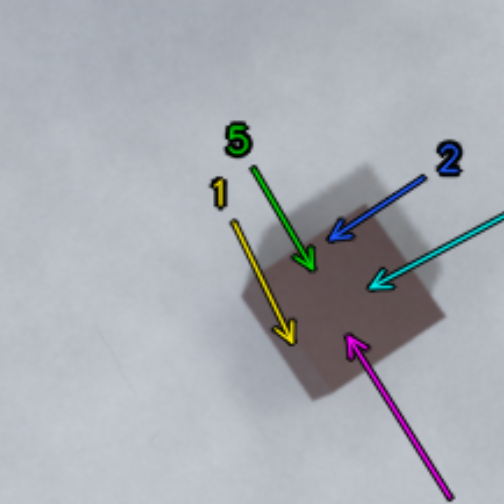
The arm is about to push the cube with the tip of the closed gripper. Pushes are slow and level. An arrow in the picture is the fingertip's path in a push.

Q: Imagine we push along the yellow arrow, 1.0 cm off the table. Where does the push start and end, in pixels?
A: From [234, 222] to [291, 341]

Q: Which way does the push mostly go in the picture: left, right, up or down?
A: down

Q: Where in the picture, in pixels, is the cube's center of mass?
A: [338, 305]

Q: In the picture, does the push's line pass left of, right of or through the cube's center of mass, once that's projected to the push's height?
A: Left of it

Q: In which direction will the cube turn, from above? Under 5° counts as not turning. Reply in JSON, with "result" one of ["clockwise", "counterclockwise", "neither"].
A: {"result": "counterclockwise"}
